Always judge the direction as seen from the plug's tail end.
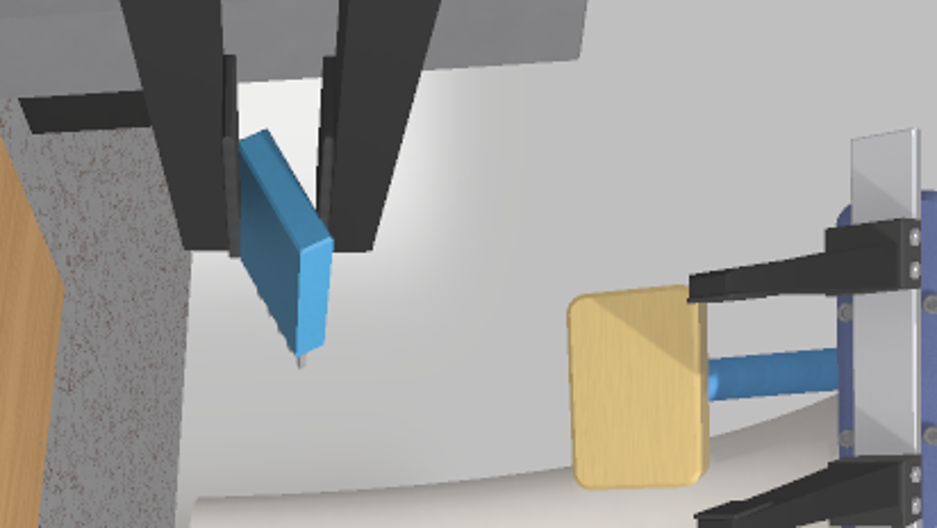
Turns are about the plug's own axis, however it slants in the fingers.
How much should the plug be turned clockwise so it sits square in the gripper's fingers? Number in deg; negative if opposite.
28
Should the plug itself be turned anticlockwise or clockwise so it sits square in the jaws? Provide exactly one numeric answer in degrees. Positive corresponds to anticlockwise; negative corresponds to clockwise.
-28
